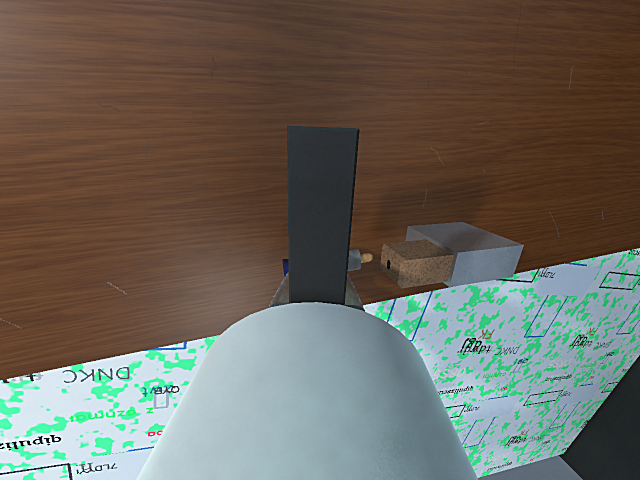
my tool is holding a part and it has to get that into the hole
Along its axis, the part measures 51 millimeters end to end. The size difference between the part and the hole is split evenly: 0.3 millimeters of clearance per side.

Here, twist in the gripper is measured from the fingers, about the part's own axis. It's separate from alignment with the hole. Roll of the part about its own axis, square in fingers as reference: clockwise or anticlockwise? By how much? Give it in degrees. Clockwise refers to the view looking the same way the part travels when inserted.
Hard to tell from this view: probably between 17.0° clockwise and 34.0° anticlockwise. A closer look or another angle would help.

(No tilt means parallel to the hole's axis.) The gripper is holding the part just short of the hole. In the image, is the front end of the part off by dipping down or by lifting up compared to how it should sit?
up

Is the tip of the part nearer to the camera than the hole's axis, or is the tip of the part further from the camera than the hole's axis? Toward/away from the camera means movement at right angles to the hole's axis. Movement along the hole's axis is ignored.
further

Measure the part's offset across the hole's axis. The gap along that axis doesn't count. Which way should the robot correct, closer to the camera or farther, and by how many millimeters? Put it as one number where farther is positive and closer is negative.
-4.2 mm

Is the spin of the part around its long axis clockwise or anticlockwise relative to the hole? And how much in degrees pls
Can't tell exactly from this view: somewhere between 8.0° clockwise and 43.0° anticlockwise. I'd look again from closer, or from another side.

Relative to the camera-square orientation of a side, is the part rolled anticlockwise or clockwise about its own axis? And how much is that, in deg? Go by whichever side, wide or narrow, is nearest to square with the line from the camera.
Hard to tell from this view: somewhere between 39.0° clockwise and 11.0° anticlockwise. A closer look or another angle would help.
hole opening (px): (388, 264)
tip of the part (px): (371, 256)
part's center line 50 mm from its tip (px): (285, 271)
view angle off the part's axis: 65.3°
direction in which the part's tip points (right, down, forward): [0.96, -0.14, 0.24]
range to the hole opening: 14.8 cm
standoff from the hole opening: 7.6 mm
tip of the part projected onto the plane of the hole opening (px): (383, 255)
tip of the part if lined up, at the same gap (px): (376, 266)
